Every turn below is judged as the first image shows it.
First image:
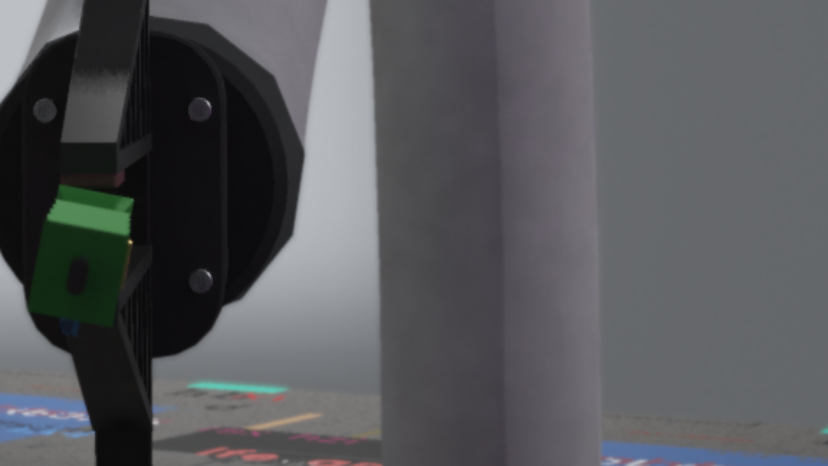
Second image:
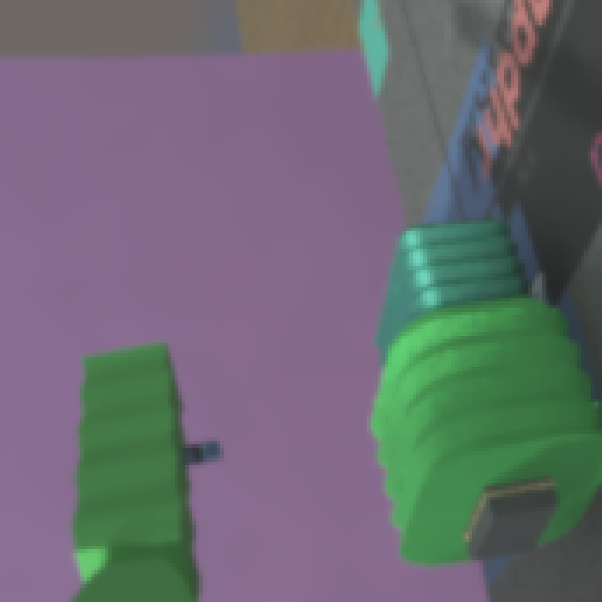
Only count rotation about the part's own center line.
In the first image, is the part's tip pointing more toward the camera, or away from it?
Toward
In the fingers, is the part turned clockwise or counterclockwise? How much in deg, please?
Clockwise, 11°
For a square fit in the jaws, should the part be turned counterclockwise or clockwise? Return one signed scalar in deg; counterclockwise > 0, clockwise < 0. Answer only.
11
